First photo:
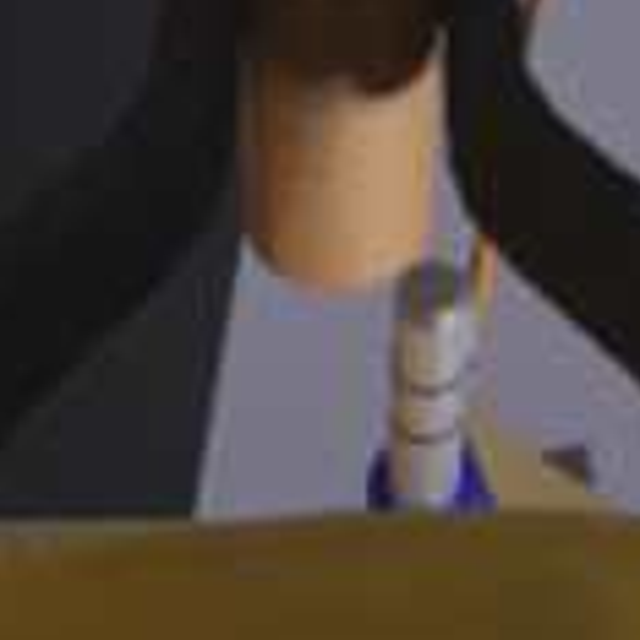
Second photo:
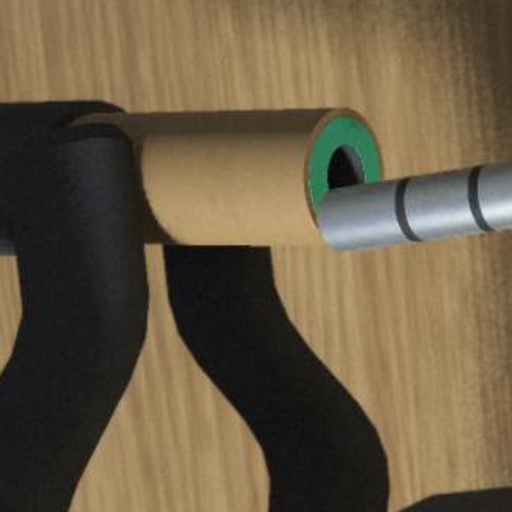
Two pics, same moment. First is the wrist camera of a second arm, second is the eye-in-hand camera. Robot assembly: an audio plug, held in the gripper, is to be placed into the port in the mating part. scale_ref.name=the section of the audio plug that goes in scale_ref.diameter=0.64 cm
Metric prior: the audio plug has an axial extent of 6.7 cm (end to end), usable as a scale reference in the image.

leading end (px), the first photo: (434, 288)
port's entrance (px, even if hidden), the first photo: (339, 217)
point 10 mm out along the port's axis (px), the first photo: (338, 304)
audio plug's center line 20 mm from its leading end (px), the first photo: (426, 424)
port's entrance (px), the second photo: (346, 177)
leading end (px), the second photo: (330, 222)
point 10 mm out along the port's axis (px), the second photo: (432, 176)
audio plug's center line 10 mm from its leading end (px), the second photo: (421, 208)
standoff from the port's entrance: 3 mm
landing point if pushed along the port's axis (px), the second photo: (301, 221)
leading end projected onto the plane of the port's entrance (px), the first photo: (435, 259)

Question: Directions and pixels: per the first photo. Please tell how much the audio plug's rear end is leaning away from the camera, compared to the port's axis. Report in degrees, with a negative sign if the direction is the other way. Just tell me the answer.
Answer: 8.0

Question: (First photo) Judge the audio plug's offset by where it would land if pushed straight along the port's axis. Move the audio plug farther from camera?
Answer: Yes

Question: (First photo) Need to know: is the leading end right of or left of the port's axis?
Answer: right

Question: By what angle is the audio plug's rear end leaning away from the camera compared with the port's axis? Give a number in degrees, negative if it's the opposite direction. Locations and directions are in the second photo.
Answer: 0.2
